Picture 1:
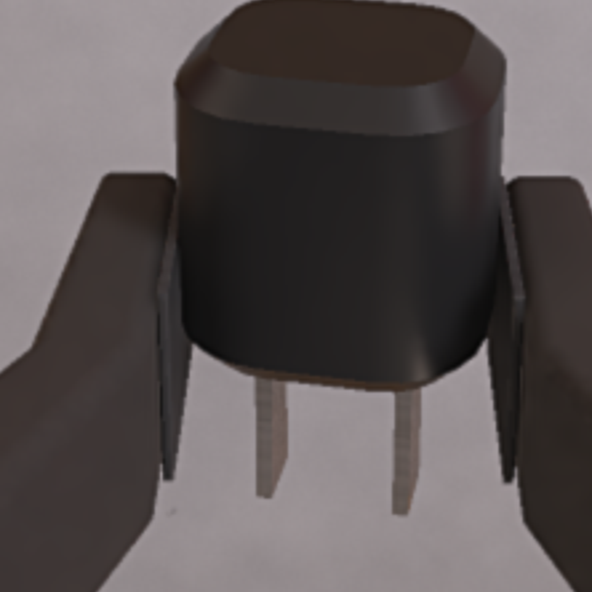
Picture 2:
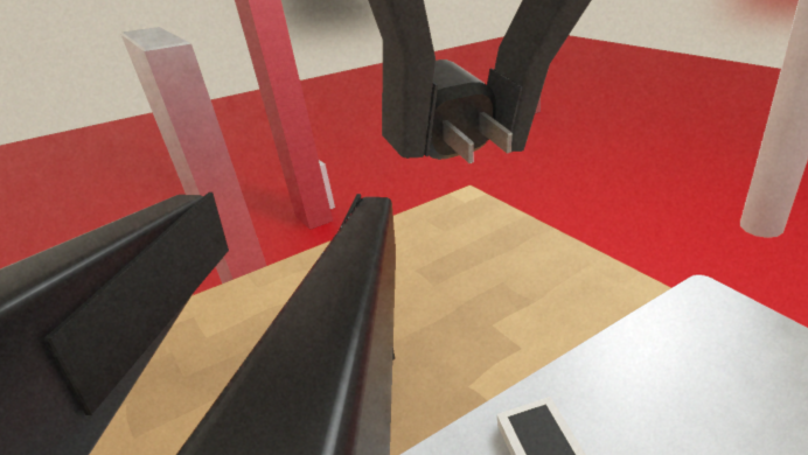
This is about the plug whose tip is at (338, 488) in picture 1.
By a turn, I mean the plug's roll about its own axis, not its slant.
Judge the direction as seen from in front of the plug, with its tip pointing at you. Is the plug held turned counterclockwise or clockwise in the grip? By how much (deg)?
11° counterclockwise
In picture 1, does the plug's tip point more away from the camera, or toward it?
away
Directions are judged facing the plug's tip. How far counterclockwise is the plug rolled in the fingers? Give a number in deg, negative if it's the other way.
+11
